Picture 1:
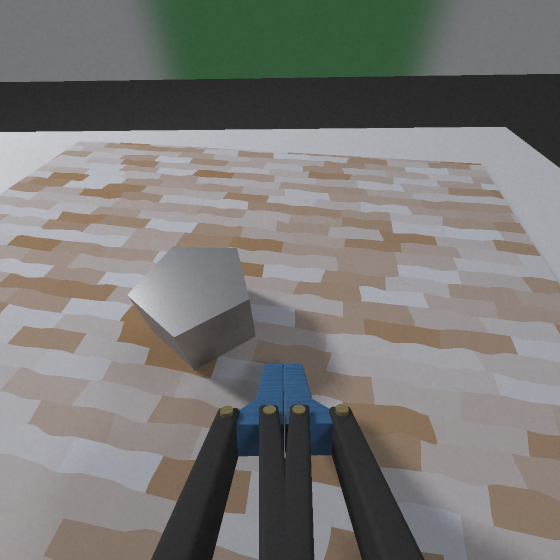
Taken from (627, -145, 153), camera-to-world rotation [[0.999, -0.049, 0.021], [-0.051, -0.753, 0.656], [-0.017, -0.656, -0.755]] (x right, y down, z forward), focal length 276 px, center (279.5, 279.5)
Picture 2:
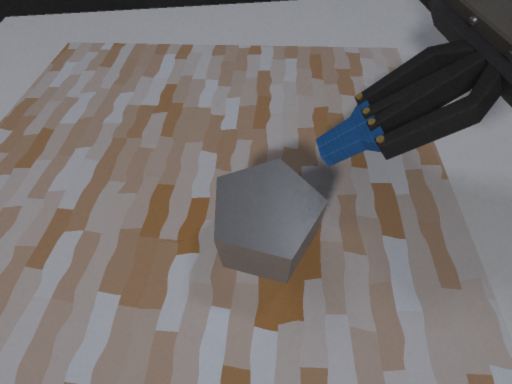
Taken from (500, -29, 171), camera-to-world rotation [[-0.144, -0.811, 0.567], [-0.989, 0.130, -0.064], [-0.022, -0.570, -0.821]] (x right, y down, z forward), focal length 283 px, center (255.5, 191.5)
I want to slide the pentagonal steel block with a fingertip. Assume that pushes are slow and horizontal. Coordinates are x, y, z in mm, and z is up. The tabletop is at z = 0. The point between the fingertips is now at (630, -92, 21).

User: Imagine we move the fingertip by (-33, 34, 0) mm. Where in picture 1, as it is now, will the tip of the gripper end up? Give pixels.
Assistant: (222, 320)

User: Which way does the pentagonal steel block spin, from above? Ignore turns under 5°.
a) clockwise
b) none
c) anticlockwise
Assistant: b
